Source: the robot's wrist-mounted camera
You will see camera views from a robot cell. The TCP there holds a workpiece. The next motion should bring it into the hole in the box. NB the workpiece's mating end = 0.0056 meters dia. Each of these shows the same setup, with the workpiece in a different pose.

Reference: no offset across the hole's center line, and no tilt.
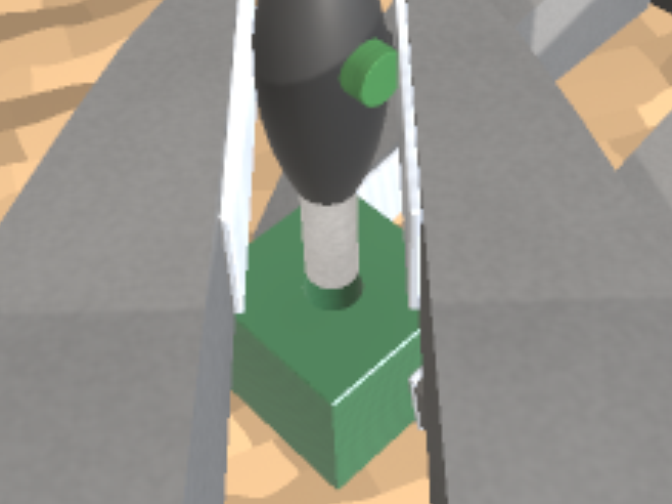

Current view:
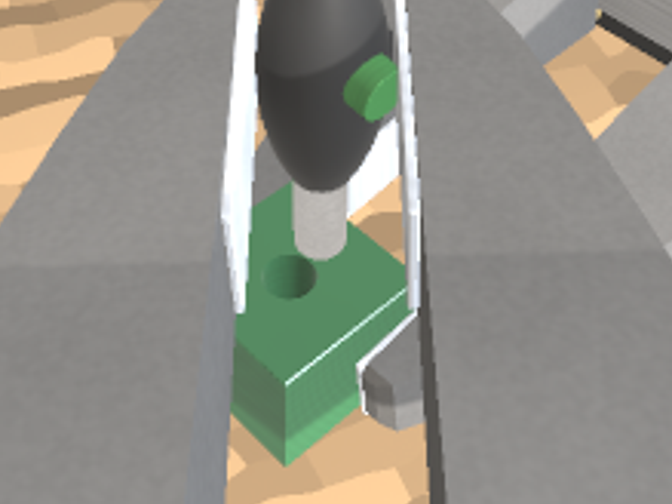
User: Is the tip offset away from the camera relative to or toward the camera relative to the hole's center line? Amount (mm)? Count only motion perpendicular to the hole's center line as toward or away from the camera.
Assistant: toward, 2.5 mm

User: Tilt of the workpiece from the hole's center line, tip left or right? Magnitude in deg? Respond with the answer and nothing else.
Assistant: 0°

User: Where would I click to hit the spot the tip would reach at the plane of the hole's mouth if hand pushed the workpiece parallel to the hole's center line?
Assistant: (319, 294)

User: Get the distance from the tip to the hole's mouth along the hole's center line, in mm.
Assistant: 9.5 mm

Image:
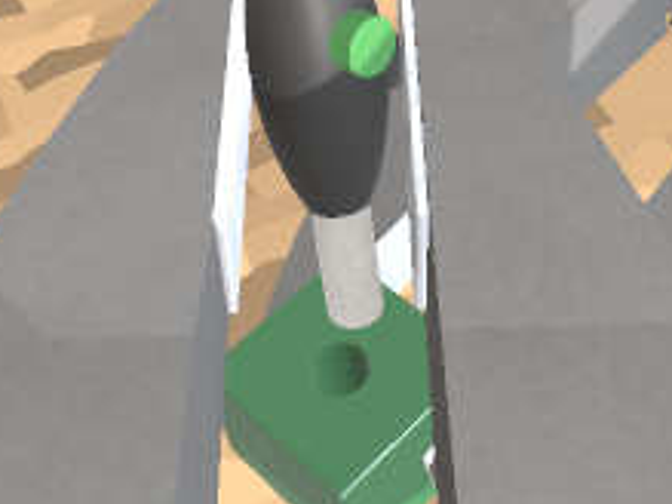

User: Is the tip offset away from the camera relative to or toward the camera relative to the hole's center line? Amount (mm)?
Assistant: toward, 1.2 mm

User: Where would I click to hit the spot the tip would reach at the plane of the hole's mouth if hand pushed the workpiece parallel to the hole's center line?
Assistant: (368, 372)

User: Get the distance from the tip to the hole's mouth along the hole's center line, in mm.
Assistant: 11.0 mm

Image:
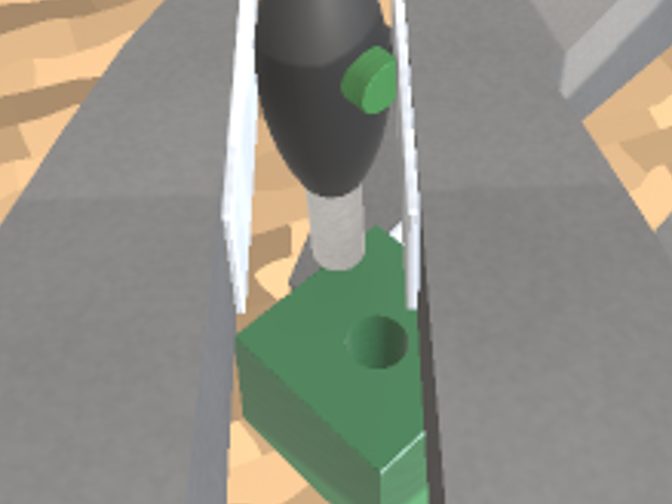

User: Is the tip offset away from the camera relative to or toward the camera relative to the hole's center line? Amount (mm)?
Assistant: away, 9.5 mm

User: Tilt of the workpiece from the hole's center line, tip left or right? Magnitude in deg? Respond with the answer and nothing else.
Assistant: right, 2°

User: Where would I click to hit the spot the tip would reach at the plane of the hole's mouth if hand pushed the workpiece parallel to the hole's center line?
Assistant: (339, 265)

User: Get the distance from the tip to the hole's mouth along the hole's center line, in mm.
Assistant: 2.8 mm
